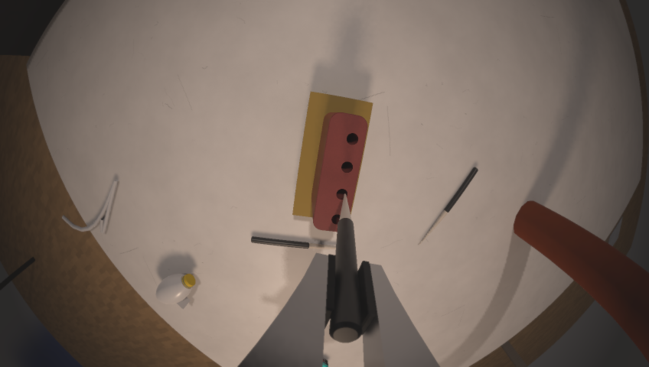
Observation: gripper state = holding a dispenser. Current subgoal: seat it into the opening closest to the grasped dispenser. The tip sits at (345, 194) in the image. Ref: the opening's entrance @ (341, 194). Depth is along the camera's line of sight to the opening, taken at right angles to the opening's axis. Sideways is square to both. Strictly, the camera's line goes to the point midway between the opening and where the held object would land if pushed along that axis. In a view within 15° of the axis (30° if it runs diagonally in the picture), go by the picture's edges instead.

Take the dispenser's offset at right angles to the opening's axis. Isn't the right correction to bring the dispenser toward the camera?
No
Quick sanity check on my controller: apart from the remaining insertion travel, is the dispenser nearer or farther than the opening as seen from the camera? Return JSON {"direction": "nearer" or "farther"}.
{"direction": "nearer"}
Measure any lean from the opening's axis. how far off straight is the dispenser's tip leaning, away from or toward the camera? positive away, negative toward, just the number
+7.5°
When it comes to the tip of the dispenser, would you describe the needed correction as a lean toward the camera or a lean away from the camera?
Toward
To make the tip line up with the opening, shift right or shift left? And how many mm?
1.8 mm left
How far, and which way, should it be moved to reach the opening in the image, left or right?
1.8 mm left
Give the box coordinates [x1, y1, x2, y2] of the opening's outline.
[336, 188, 347, 199]
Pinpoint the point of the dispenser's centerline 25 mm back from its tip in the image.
(345, 205)
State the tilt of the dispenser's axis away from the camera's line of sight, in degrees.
14.9
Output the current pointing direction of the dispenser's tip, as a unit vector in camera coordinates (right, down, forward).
[0.08, -0.21, 0.97]
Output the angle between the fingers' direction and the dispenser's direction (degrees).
11.3
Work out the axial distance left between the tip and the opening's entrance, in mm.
9.2
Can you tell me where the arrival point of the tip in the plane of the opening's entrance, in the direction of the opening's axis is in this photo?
(343, 190)
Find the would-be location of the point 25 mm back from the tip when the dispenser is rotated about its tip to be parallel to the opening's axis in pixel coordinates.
(351, 208)
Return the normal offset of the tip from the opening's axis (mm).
2.9
